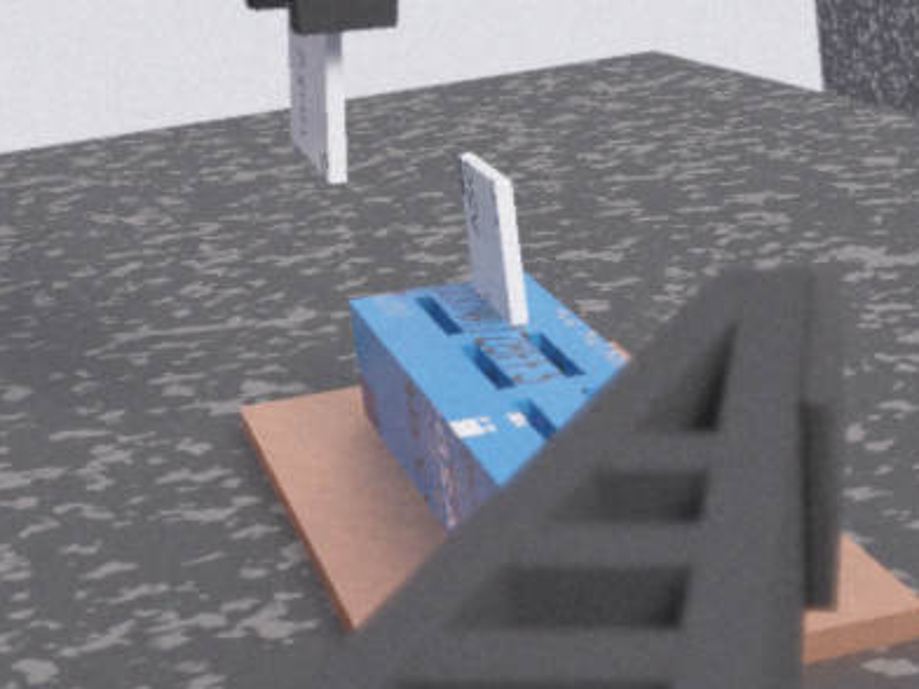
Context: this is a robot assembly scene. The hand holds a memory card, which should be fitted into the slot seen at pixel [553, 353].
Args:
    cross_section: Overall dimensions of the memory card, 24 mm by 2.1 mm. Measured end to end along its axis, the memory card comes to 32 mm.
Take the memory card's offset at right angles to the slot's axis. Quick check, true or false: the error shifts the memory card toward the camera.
False

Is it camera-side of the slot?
No.

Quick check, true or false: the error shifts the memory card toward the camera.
False

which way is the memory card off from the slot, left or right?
left

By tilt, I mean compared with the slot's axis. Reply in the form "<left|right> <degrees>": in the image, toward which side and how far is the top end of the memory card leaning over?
right 6

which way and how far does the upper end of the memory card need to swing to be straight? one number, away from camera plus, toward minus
+4°
